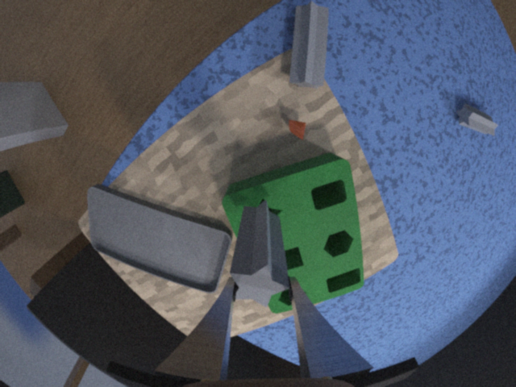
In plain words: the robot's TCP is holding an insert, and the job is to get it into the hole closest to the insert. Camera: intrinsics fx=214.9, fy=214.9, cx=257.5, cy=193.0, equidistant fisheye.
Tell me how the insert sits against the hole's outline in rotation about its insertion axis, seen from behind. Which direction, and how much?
Clockwise, 19 degrees
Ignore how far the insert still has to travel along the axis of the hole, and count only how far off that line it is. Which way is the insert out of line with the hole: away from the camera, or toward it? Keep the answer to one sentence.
It is out of line toward the camera.
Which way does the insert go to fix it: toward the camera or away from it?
Away from the camera, 8.2 mm.
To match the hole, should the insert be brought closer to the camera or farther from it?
Farther
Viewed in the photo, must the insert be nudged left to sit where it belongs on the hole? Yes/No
No
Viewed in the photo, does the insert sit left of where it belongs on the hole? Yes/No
Yes
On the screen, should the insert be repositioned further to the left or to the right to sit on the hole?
It should be repositioned further to the right.
